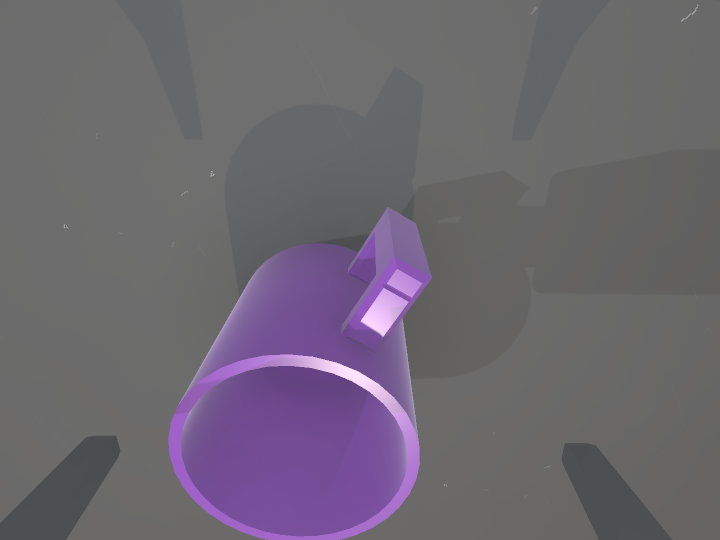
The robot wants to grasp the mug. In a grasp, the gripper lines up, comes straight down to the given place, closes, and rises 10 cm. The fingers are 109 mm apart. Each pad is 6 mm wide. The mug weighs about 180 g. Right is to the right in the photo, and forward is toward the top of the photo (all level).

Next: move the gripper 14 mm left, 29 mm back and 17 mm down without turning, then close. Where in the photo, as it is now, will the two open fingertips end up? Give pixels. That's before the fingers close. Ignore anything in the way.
(122, 472) and (477, 478)

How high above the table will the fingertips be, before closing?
76 mm

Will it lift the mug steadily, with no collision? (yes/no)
yes
